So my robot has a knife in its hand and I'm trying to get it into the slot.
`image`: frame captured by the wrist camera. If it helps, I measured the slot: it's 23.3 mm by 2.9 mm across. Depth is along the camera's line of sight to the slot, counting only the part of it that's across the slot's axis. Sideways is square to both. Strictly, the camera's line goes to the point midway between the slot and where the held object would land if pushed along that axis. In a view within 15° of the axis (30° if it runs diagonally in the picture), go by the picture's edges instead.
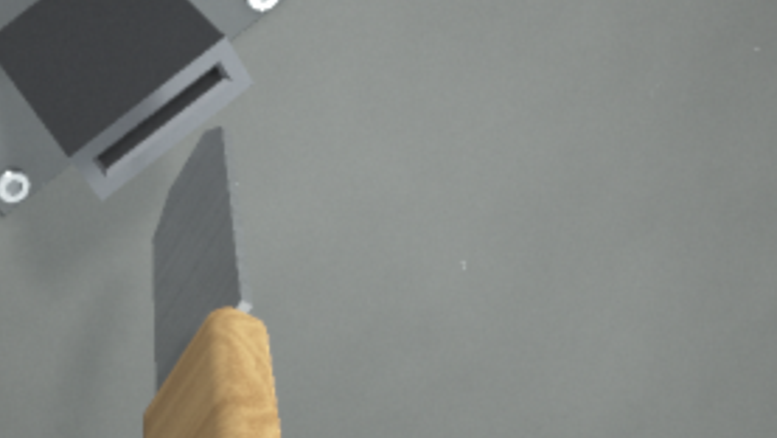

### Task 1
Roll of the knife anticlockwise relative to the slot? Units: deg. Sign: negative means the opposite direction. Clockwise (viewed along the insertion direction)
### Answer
31
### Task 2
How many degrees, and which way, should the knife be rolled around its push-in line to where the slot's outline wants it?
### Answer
31° clockwise.
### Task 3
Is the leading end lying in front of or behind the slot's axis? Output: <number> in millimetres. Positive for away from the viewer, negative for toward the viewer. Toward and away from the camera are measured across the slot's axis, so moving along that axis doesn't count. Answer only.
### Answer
4.9
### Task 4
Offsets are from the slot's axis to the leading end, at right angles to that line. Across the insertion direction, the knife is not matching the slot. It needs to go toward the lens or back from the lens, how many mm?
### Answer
Toward the lens, 4.9 mm.
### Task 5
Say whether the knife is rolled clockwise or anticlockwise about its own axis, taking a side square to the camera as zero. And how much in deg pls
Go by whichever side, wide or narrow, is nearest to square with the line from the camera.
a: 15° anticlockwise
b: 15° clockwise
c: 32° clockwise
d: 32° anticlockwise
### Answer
c
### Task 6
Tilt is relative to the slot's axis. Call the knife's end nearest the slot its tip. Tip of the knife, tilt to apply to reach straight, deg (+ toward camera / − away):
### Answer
14°
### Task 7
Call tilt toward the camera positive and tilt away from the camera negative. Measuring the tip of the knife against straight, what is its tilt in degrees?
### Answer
-14°
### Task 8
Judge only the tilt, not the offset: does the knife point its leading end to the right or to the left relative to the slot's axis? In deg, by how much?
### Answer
Right, 16°
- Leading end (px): (188, 162)
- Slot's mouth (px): (162, 120)
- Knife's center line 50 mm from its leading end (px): (201, 345)
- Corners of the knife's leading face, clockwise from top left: (204, 131), (208, 133), (173, 191), (169, 189)
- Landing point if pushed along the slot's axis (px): (174, 144)
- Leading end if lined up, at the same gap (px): (177, 137)
